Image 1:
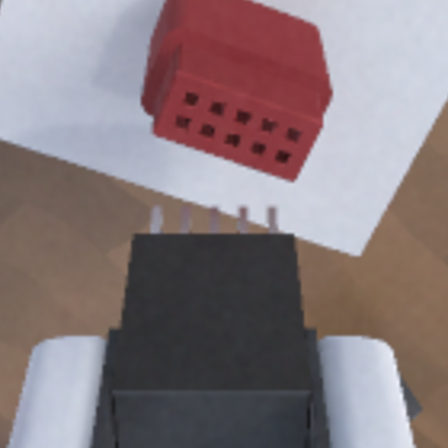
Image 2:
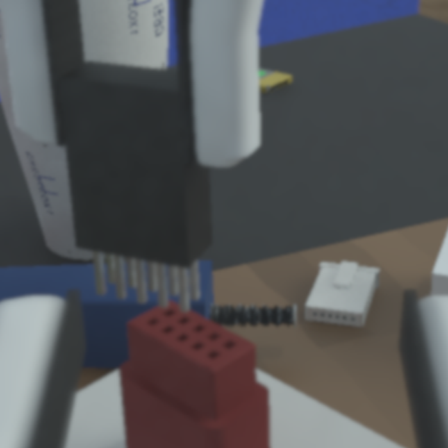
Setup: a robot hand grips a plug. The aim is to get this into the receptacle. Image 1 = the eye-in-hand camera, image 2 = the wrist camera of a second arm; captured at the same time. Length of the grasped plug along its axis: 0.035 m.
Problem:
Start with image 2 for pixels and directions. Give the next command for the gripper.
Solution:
Twist the plug 21.3° clockwise, as seen from its back end. Shift the plug 6.1 mm right and 5.2 mm away from the camera. Then guide it straight in.
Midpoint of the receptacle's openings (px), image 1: x=237, y=129
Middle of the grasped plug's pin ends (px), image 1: x=214, y=222
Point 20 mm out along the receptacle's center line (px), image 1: x=239, y=212
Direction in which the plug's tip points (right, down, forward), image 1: [0.00, -0.52, 0.86]
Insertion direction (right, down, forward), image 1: [0.00, -0.52, 0.86]
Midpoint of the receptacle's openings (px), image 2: x=190, y=332
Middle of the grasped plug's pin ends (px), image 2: x=147, y=295
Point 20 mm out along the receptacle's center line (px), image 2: x=183, y=220
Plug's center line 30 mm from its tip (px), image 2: x=133, y=108
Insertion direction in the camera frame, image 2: [0.02, 0.92, 0.39]
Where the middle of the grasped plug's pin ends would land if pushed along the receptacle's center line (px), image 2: x=152, y=354
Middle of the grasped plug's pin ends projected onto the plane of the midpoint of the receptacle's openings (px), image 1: x=215, y=179
